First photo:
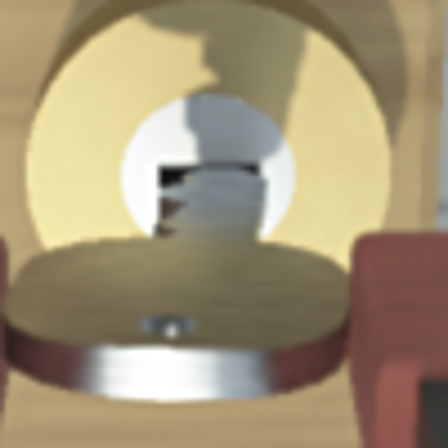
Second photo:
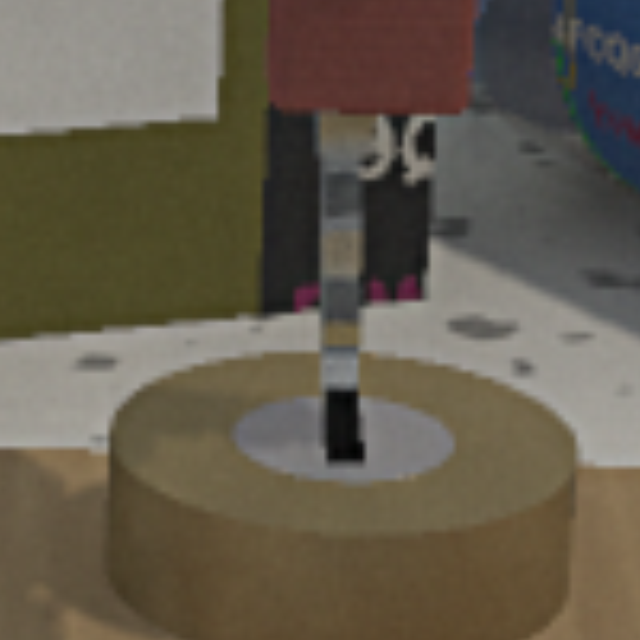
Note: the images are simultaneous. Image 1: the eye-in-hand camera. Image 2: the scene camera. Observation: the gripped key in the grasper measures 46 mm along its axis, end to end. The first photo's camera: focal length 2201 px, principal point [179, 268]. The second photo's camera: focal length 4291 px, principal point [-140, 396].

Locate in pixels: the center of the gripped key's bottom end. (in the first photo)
[218, 180]

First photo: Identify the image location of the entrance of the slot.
[208, 176]

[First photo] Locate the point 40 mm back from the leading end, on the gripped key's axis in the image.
[169, 343]

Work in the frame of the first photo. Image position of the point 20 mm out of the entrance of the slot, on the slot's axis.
[211, 259]

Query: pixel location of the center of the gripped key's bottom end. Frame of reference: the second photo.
[339, 407]

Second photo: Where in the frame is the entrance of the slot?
[343, 438]

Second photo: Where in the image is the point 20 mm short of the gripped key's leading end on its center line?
[341, 140]

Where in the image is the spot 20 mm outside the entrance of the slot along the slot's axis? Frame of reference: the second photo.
[358, 161]

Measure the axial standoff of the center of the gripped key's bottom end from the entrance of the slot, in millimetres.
1.9 mm

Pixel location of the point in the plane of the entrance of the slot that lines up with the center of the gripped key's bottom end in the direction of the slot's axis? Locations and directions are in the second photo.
[338, 433]

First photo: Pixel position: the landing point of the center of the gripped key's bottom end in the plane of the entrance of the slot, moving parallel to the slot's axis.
[218, 173]

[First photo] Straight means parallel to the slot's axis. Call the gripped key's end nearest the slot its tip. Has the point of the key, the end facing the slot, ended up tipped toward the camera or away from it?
Away from it

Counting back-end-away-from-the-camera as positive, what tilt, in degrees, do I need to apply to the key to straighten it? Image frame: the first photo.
3 degrees

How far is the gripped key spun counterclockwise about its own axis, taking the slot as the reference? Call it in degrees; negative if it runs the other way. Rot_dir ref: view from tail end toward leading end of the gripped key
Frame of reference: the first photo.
0

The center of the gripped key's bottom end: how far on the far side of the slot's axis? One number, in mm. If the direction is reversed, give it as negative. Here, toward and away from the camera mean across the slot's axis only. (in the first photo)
-0.3

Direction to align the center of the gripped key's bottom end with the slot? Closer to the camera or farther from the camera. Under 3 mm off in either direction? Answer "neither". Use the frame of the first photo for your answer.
neither

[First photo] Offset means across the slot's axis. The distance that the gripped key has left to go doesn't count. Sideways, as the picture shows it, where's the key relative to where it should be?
Too far right

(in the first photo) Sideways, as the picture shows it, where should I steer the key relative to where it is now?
Further left

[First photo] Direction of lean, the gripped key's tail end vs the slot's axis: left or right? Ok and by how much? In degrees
left, 6°

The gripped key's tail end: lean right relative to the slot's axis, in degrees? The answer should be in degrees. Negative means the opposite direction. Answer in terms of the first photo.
-6
